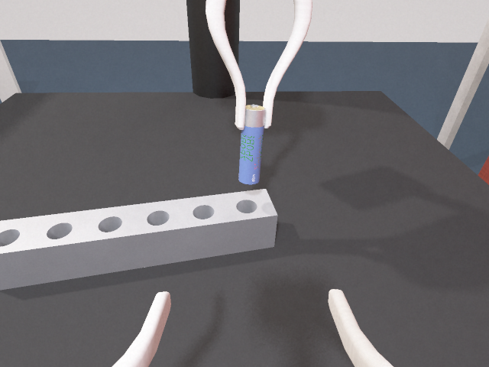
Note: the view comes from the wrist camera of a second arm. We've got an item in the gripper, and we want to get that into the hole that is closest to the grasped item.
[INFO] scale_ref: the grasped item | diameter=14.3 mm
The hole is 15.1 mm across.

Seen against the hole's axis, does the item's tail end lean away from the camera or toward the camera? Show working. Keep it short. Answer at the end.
If it were straight, the item would be seen about 54° from end-on
It's seen about 64° from end-on
Its tail end leans 64 - 54 = 10° away from the camera, so its lower end points toward the camera
=> Away
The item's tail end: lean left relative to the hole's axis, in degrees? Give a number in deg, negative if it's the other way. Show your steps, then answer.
Lower end at [248, 180]
50 mm back along its center line: [254, 107]
If it were straight, that would be at [251, 112]
The difference has a component of 3.0 px right
At about 1.65 px/mm, that's 3.0 / 1.65 = 1.8 mm
Its tail end leans asin(1.8 / 50) = 2° that way, so its lower end points left
=> -2
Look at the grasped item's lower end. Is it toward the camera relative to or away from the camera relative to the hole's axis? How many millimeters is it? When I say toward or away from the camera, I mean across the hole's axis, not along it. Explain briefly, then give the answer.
Lower end at [248, 180], hole at [246, 206]
Gap along the axis ≈ 22.2 mm
Pushed straight in, it lands at [248, 205]
Its miss has a component of 1.4 px away from the camera
Scale that way ≈ 0.9 px/mm
Offset = 1.4 / 0.9 = 1.6 mm
=> 1.6 mm away
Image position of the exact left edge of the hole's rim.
[236, 206]
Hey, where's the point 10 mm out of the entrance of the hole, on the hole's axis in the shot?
[246, 195]
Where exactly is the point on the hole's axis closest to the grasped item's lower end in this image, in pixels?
[247, 181]
